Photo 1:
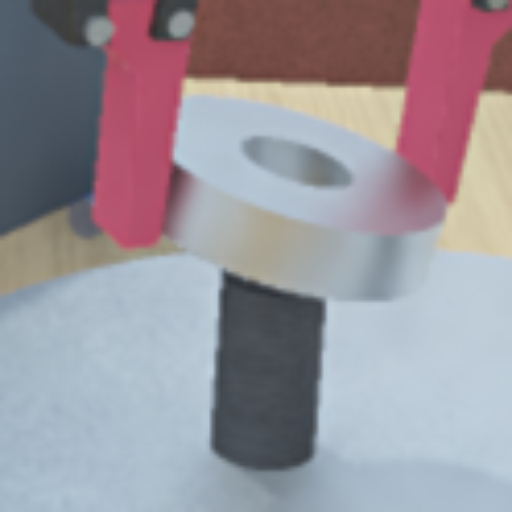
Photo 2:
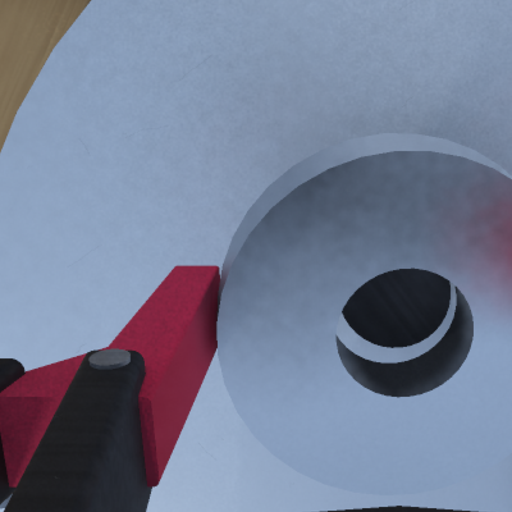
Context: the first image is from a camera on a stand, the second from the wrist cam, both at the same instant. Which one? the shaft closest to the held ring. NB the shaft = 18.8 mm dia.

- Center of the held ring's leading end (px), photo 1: (276, 227)
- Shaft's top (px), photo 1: (274, 275)
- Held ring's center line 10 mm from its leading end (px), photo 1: (293, 174)
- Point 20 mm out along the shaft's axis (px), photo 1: (282, 165)
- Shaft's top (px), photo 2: (394, 293)
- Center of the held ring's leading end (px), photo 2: (393, 304)
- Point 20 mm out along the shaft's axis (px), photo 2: (390, 326)
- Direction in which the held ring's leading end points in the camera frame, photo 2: [-0.15, -0.36, 0.92]
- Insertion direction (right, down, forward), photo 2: [0.03, -0.25, 0.97]
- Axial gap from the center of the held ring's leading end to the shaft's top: 8.5 mm
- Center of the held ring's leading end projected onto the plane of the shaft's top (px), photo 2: (394, 291)
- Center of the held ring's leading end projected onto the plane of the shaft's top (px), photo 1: (273, 274)
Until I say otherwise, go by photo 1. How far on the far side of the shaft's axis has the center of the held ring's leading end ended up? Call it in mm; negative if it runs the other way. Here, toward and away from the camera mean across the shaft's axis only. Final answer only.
+0.4
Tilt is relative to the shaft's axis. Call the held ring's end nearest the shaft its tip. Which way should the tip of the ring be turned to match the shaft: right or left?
Right
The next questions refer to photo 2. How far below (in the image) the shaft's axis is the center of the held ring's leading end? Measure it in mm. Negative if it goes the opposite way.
-0.5
